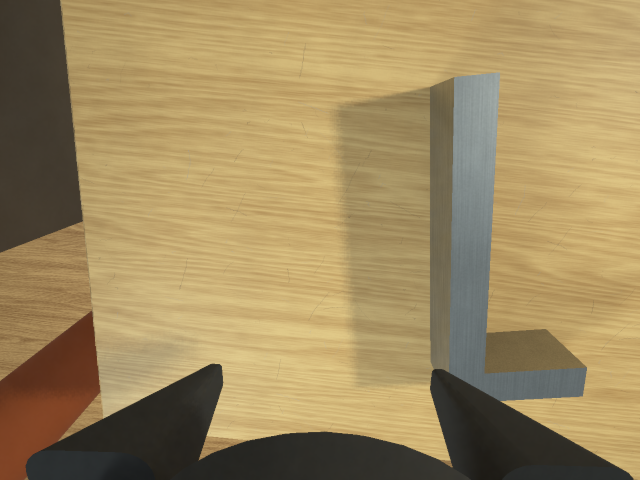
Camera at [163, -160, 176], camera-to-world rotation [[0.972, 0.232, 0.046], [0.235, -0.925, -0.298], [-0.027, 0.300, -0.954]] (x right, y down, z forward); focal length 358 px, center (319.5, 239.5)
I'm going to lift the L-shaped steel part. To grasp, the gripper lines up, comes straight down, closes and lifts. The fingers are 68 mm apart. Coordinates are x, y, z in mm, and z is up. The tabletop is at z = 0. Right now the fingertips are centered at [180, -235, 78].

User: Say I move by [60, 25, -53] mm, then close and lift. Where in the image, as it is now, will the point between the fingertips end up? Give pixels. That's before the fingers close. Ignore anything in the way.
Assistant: [467, 283]

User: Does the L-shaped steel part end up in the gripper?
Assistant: Yes.

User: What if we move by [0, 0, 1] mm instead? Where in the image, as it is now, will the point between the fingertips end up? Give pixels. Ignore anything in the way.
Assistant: [326, 378]

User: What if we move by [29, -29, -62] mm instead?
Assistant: [367, 355]
